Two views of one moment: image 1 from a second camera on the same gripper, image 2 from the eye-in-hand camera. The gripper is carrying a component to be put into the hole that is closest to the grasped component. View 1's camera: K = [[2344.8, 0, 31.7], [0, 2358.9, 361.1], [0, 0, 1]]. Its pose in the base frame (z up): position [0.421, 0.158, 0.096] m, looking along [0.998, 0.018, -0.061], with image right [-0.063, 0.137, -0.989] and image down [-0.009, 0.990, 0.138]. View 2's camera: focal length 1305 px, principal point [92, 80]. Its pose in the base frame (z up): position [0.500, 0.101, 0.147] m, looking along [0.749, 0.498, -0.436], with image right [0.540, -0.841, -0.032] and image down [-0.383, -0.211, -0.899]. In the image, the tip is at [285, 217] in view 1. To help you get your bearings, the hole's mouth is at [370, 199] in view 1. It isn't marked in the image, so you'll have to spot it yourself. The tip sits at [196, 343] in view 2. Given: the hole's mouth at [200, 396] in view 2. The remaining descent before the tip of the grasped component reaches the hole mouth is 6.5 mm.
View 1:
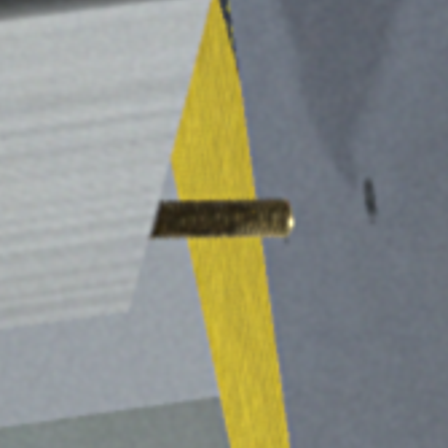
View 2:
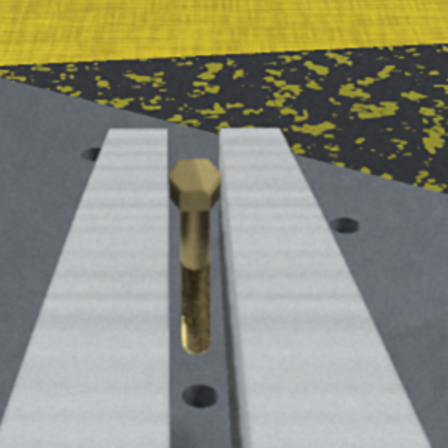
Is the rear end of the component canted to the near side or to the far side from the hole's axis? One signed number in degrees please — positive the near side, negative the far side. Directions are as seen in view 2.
14
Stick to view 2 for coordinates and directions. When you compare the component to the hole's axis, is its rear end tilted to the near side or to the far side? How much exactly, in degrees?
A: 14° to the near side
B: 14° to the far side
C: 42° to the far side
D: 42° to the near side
A
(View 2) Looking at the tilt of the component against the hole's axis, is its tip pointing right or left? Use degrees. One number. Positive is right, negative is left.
1
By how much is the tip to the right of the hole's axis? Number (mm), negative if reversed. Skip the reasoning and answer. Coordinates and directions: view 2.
0
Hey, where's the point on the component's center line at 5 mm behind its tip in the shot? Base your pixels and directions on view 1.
[223, 218]
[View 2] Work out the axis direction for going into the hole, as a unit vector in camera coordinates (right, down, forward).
[0.03, 0.90, 0.44]
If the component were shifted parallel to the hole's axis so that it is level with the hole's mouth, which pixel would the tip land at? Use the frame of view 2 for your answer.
[196, 394]
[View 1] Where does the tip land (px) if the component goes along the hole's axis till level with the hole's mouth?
[370, 206]
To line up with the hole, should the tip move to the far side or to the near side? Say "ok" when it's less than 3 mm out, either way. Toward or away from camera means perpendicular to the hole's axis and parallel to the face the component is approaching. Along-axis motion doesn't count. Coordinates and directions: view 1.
ok
